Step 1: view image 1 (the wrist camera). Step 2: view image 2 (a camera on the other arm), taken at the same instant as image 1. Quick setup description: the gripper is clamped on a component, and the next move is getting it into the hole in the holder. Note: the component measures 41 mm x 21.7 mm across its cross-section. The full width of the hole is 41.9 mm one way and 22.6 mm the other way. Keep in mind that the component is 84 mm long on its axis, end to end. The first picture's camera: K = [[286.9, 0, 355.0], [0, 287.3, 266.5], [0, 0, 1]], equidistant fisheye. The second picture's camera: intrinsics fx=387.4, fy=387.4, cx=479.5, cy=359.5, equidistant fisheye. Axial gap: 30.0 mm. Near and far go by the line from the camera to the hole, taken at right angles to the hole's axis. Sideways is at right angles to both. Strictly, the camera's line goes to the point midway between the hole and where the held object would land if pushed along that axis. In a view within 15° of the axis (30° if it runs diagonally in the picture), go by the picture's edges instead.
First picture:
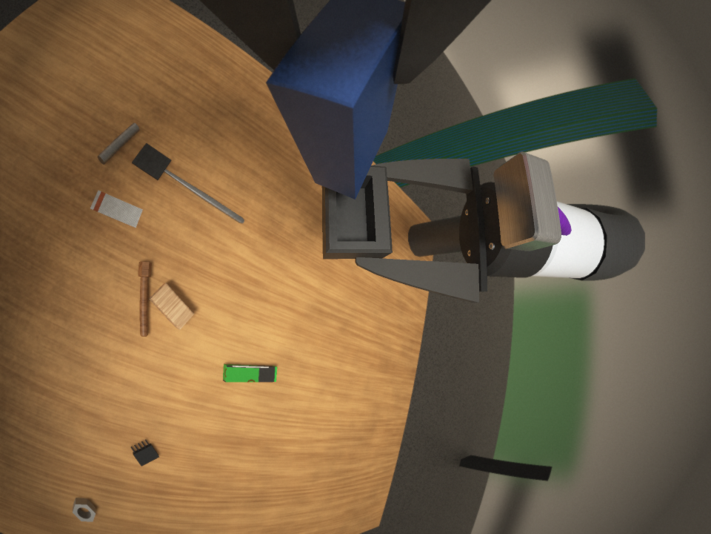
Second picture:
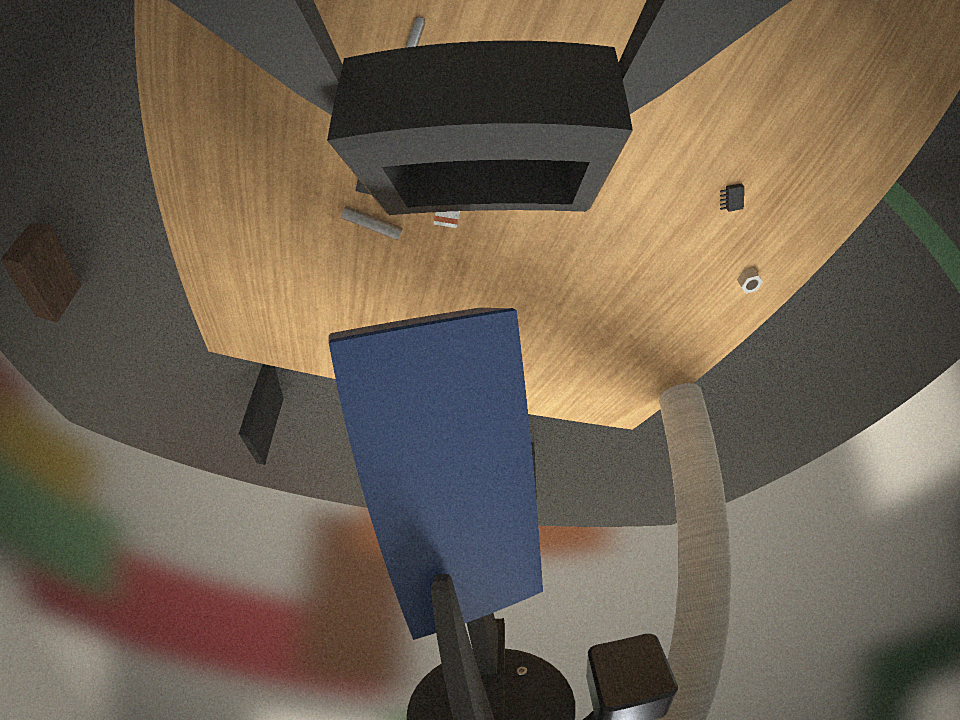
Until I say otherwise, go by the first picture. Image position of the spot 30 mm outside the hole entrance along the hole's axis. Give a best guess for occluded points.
(367, 186)
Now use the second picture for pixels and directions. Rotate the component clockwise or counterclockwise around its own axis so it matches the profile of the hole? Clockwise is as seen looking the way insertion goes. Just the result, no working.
counterclockwise
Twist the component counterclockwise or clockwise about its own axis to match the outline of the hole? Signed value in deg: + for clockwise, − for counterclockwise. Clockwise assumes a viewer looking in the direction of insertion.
-25
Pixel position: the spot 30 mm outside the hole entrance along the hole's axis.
(487, 315)
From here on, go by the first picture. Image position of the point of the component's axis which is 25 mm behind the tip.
(351, 134)
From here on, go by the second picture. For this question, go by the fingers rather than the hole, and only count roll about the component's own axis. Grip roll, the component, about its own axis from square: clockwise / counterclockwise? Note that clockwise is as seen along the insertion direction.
clockwise
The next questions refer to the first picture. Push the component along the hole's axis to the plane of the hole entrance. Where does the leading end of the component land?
(343, 180)
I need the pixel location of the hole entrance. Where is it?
(355, 206)
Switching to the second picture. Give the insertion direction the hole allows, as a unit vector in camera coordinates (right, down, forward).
[0.00, -1.00, 0.00]
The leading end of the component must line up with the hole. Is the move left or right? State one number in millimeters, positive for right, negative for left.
+15.7
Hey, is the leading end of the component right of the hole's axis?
no
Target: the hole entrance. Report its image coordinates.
(487, 184)
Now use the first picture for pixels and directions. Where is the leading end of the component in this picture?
(352, 156)
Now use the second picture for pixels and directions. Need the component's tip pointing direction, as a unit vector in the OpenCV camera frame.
[-0.13, -0.97, -0.19]
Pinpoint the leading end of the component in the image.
(415, 320)
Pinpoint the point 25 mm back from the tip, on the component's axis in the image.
(432, 422)
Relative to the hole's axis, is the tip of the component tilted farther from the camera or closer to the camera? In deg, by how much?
11 deg closer
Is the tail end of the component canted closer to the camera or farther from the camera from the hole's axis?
farther
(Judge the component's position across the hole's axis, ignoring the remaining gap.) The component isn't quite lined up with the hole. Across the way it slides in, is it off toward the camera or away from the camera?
away
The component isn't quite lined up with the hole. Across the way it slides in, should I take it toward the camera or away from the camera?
toward
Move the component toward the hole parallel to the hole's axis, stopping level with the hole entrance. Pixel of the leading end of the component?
(419, 199)
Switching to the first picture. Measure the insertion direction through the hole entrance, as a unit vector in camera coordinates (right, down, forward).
[-0.19, 0.13, 0.97]
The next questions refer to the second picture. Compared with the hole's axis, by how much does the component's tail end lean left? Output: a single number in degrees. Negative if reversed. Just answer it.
-8
